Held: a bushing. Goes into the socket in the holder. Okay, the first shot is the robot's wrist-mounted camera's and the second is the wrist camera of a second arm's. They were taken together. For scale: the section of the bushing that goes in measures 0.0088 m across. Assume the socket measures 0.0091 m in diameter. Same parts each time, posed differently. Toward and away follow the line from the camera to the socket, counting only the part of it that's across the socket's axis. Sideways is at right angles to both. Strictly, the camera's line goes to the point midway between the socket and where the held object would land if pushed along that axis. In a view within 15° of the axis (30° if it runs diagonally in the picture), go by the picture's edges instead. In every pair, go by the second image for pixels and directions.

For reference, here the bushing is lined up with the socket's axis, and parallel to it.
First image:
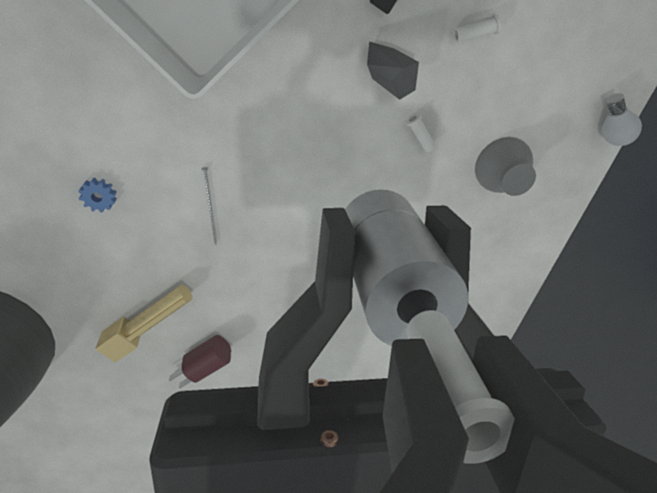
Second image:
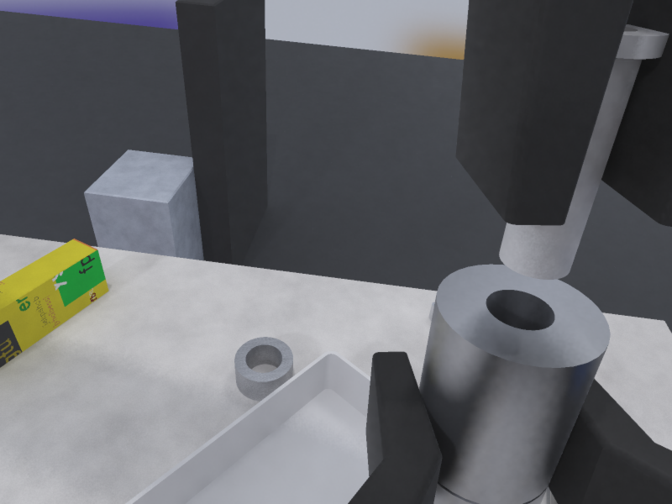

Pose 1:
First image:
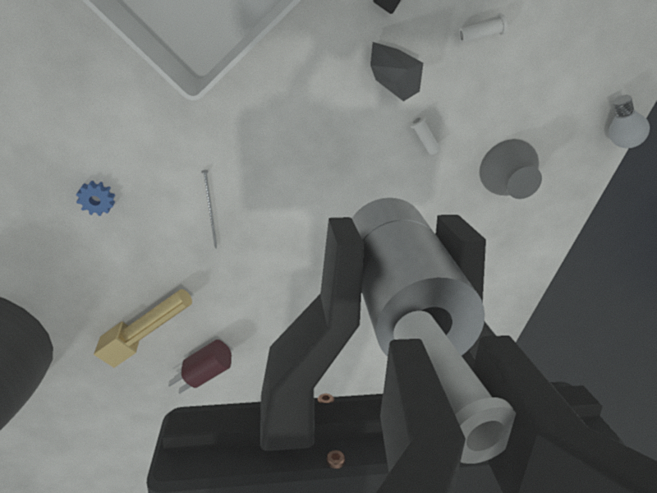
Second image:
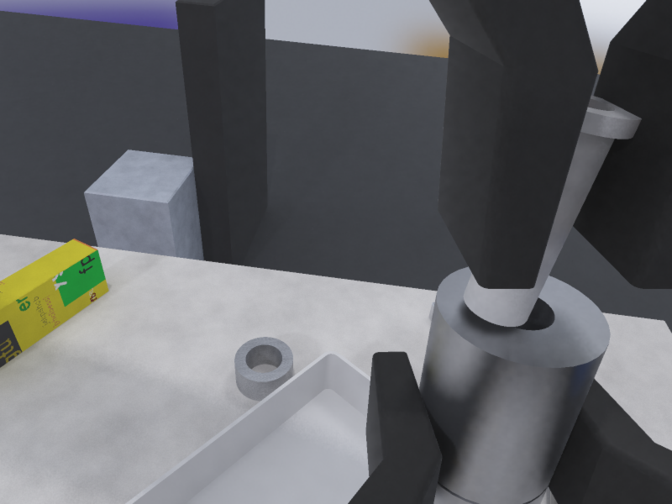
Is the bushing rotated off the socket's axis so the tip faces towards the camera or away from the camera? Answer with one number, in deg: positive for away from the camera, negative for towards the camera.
-3
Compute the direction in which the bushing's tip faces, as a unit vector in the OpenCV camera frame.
[-0.18, 0.84, 0.50]

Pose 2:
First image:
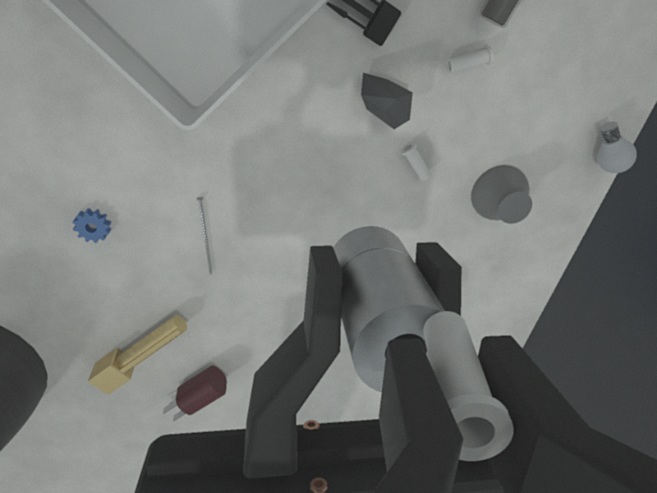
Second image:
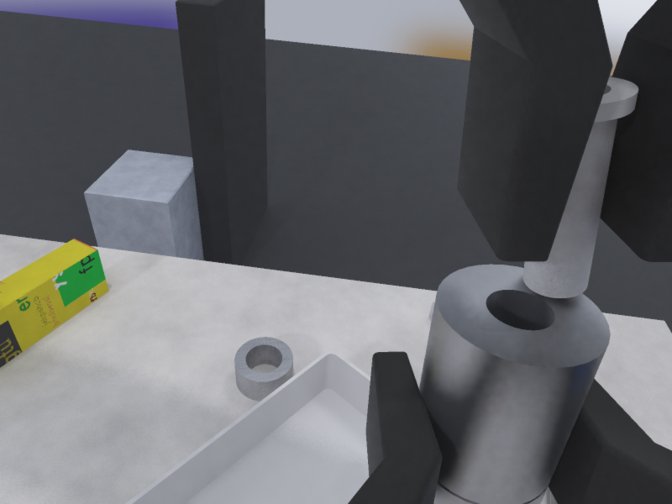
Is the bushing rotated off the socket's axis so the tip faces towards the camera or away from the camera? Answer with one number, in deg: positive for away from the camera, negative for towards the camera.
+6
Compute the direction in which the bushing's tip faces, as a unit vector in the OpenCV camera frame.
[0.12, 0.84, 0.53]
